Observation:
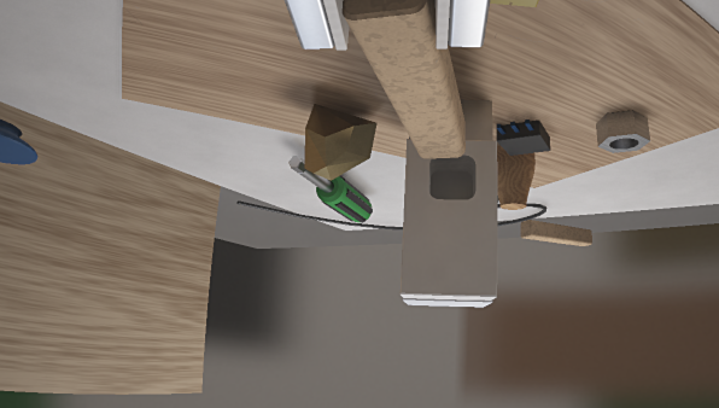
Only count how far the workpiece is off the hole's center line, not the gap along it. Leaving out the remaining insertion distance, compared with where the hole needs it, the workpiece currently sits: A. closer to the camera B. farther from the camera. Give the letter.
B

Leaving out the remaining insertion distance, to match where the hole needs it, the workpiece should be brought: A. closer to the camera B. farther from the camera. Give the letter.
A

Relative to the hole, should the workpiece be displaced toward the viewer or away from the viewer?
Toward the viewer

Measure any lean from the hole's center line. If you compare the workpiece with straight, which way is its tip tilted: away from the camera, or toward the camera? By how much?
Away from the camera, 2 degrees

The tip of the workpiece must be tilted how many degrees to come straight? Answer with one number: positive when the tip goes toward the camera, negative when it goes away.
+2°

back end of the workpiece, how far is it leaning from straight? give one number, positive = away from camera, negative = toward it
-2°

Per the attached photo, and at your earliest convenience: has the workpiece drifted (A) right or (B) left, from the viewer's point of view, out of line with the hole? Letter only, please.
B

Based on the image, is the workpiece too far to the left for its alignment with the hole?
Yes

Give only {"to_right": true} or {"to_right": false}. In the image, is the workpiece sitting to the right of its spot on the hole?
{"to_right": false}

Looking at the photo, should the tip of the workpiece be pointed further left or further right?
It should be pointed further left.
